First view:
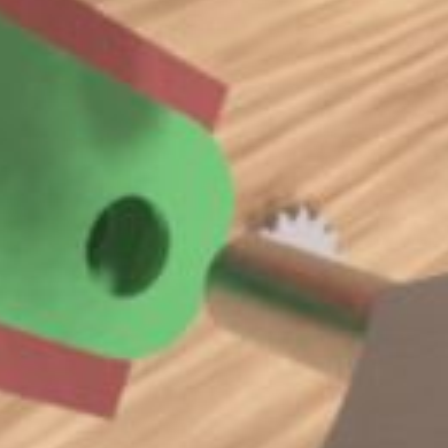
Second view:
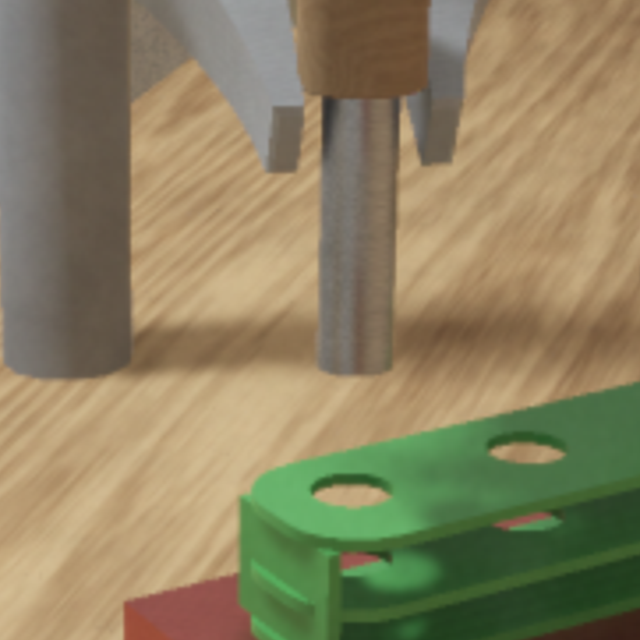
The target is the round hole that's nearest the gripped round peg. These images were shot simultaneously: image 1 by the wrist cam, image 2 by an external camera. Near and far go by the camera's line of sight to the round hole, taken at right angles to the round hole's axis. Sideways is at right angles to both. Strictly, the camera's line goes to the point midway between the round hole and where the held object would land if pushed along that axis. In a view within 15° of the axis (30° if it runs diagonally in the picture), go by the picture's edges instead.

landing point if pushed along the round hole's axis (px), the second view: [352, 490]
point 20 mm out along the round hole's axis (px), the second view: [353, 396]
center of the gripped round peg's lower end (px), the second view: [354, 365]
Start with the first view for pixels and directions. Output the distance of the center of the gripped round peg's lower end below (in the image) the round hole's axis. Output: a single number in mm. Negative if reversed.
-0.5
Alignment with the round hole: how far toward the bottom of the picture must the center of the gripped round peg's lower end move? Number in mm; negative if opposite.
0.5
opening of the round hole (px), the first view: [129, 246]
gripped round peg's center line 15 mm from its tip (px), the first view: [316, 311]
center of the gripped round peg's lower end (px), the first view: [244, 283]
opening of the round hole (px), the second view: [351, 489]
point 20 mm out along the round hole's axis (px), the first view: [211, 275]
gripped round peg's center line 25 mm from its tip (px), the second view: [357, 241]
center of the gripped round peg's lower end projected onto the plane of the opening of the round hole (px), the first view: [131, 244]
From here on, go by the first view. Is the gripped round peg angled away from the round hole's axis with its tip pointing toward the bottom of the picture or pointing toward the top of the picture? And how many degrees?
2.6° up
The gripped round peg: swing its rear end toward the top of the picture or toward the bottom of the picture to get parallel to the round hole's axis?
up
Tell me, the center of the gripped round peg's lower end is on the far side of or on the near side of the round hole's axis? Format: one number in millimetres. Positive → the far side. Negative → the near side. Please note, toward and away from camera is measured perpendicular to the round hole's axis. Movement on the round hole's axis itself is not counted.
0.3
